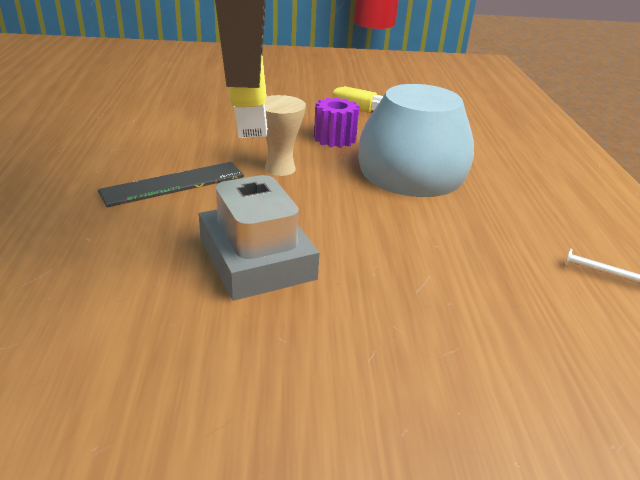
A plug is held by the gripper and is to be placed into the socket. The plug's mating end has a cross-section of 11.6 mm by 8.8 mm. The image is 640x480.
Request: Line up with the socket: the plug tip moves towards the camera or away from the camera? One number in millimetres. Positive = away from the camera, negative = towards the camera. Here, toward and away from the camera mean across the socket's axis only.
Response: 1.0
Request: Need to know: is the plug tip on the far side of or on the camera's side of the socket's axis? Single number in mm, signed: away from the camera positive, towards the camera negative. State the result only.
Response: -1.0
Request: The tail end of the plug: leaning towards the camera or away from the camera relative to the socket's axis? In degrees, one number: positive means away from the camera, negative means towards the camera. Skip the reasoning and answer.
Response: -4
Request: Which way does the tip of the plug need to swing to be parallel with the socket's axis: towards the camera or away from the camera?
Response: towards
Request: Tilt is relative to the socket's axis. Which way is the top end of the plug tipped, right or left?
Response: It's tipped left.
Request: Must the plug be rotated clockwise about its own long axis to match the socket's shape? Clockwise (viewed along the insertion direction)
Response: no
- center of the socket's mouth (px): (253, 189)
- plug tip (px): (253, 133)
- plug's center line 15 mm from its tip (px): (249, 100)
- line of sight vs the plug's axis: 62°
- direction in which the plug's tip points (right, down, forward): [0.04, 0.77, 0.63]
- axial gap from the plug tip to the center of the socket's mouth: 27.3 mm
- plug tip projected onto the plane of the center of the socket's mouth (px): (253, 190)
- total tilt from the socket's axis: 7°
